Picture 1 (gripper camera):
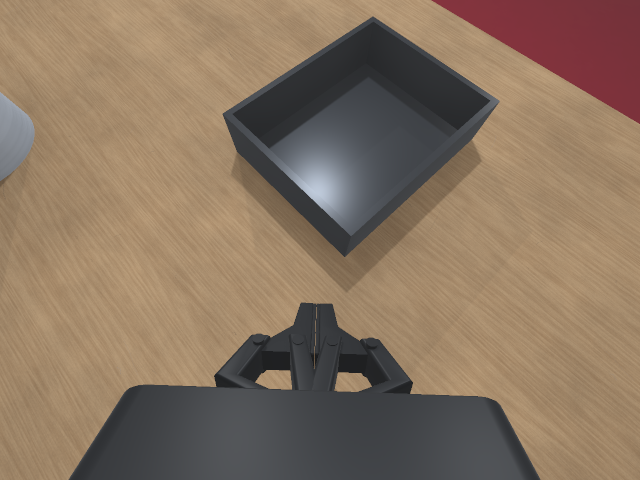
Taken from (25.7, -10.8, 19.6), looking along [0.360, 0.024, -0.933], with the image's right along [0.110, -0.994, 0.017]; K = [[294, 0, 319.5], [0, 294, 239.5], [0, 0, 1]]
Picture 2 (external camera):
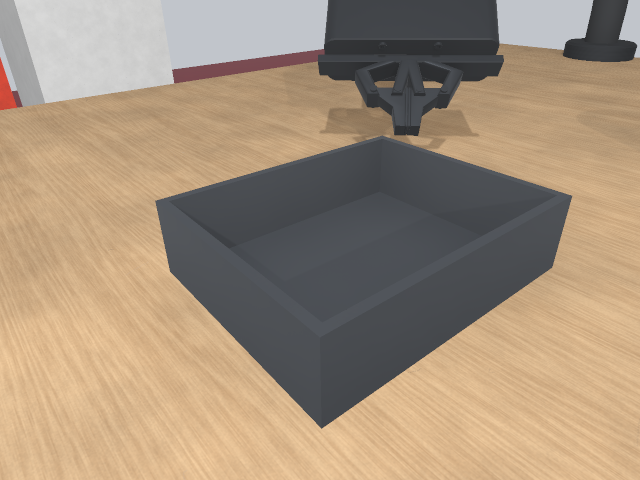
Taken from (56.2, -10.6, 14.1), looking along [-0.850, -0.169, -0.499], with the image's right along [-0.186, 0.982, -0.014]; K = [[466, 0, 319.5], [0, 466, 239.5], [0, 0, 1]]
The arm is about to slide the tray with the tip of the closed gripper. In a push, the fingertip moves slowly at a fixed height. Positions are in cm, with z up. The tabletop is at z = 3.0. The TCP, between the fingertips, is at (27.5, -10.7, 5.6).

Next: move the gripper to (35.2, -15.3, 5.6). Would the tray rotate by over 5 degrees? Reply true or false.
false

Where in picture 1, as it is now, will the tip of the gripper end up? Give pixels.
(414, 180)
